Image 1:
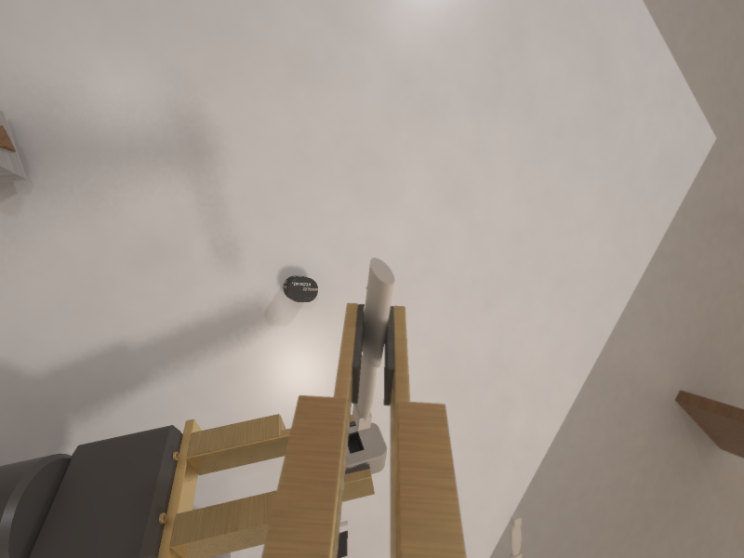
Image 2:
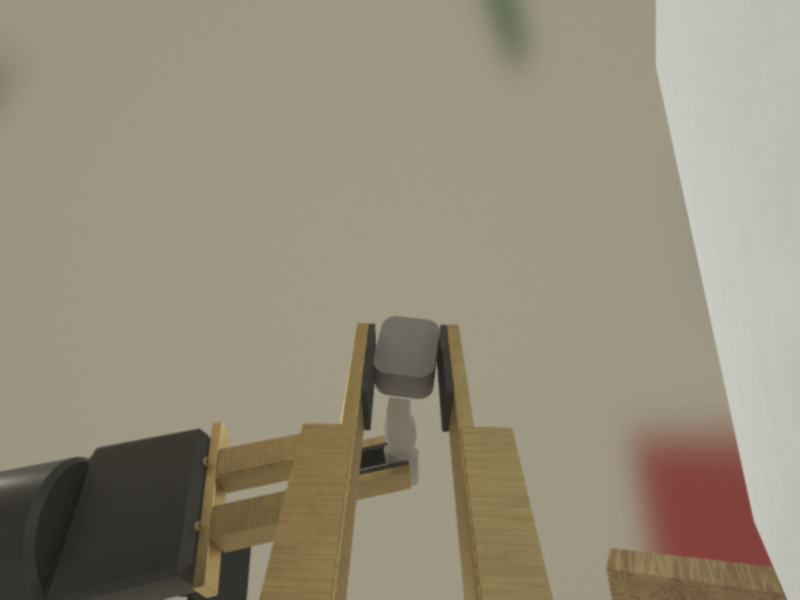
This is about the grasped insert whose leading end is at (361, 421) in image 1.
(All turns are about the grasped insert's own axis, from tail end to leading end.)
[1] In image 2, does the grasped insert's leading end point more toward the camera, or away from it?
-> toward
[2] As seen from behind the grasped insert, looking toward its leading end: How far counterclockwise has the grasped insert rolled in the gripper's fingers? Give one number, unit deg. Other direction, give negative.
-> 21
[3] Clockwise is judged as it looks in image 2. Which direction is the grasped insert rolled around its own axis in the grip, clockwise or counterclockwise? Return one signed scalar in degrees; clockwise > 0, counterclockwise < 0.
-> 21
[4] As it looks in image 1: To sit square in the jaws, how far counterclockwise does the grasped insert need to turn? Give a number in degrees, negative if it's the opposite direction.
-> -21
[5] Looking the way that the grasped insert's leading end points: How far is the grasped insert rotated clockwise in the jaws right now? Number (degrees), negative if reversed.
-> -21
